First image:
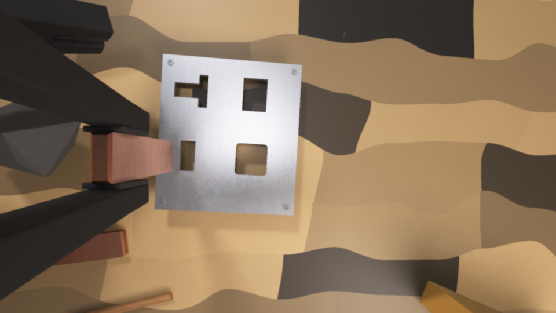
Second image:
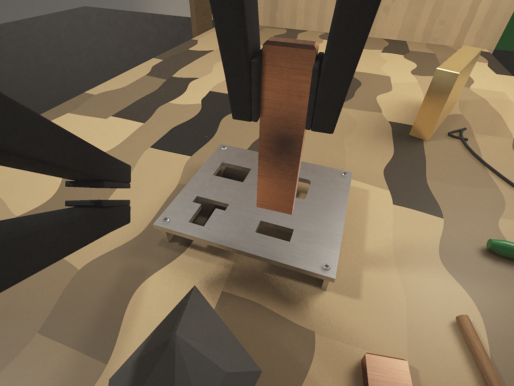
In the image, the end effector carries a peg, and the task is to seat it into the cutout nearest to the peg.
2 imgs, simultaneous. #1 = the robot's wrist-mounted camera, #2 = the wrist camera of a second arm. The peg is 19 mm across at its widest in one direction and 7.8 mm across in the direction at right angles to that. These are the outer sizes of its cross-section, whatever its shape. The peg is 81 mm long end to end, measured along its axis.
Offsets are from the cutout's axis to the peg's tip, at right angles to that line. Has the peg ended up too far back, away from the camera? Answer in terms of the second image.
No

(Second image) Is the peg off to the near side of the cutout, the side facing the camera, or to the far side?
near

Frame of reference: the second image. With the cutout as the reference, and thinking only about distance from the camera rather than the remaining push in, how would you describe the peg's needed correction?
Further from the camera
